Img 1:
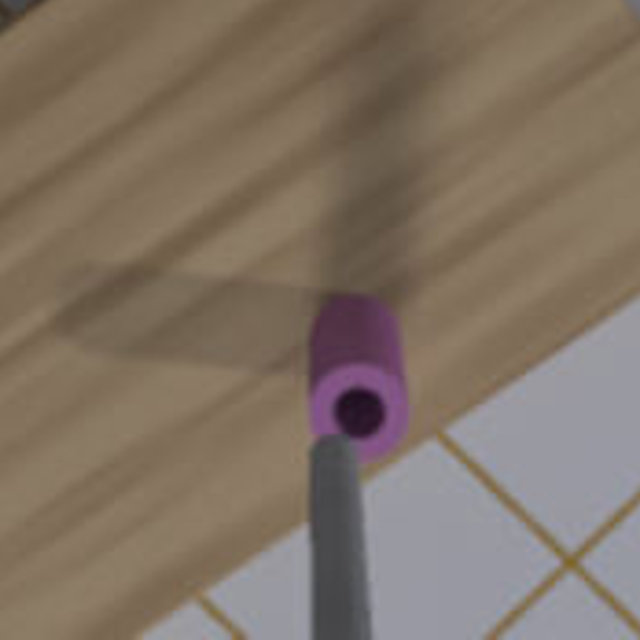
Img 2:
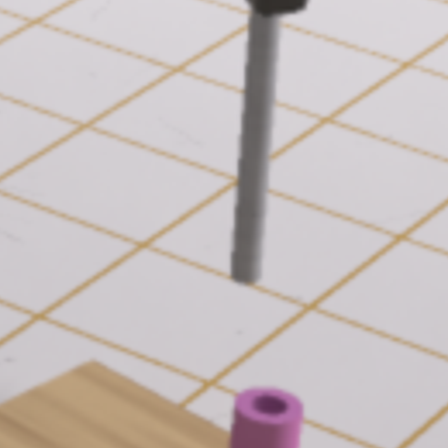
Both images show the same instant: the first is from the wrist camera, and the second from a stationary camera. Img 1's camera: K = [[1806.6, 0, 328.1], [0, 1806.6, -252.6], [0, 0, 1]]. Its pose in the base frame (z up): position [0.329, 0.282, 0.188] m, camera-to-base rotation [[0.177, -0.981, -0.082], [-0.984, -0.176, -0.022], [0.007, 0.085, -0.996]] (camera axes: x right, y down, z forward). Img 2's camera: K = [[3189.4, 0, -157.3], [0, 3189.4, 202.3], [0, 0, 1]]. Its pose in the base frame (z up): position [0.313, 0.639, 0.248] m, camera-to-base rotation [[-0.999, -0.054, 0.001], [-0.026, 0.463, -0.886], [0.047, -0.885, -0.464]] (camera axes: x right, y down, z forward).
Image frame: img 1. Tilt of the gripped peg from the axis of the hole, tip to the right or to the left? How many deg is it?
1° left
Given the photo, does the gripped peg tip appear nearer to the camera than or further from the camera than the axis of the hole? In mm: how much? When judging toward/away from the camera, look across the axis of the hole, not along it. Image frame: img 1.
6.5 mm nearer
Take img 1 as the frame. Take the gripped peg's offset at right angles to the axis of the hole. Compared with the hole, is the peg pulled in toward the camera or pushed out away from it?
Pulled in
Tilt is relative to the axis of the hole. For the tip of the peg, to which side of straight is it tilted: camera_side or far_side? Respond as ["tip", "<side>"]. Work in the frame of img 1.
["tip", "far_side"]
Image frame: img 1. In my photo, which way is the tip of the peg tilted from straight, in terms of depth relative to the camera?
Away from the camera
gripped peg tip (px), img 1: (333, 456)
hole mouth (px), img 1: (359, 413)
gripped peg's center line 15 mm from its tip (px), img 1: (337, 546)
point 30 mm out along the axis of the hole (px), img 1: (368, 589)
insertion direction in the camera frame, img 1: [-0.01, -0.08, 1.00]
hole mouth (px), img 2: (269, 404)
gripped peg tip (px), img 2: (245, 278)
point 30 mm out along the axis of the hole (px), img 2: (294, 210)
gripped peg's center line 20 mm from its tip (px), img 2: (255, 143)
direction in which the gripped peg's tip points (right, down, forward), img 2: [-0.01, 0.89, 0.46]
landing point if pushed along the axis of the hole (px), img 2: (228, 416)
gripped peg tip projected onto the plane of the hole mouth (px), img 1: (331, 347)
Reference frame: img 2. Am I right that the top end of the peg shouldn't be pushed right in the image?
No
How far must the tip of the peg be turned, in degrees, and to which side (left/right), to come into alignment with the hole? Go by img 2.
2 degrees, left
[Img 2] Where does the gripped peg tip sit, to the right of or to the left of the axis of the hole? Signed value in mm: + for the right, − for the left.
-5.2
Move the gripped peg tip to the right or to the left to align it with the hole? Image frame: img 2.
right
